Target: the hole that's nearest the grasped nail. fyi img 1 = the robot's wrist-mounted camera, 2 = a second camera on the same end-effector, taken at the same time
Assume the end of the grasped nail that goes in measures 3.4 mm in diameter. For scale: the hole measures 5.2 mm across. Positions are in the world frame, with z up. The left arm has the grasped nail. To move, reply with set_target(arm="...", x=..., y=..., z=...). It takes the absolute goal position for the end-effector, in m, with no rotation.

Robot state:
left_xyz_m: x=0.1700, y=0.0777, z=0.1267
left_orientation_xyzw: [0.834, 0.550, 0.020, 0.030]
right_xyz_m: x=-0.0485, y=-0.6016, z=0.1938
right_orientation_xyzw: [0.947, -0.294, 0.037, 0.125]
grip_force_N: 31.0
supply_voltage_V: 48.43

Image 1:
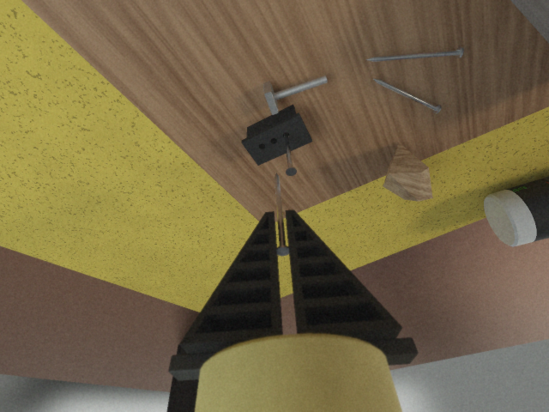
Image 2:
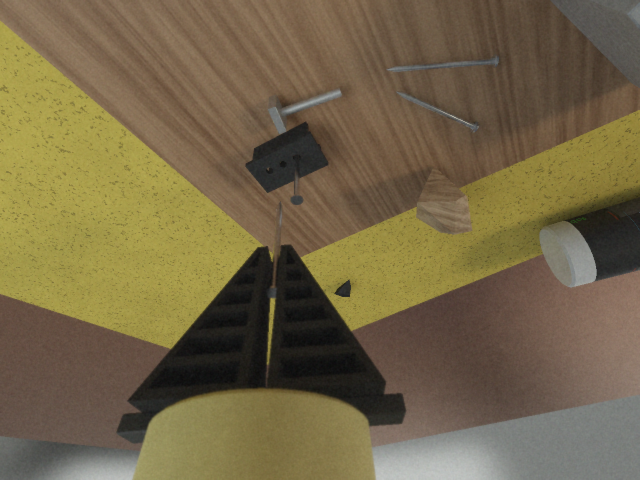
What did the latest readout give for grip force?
31.0 N
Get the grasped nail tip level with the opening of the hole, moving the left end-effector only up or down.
set_target(arm="left", x=0.1700, y=0.0777, z=0.0848)
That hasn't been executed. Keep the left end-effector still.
set_target(arm="left", x=0.1700, y=0.0777, z=0.1267)
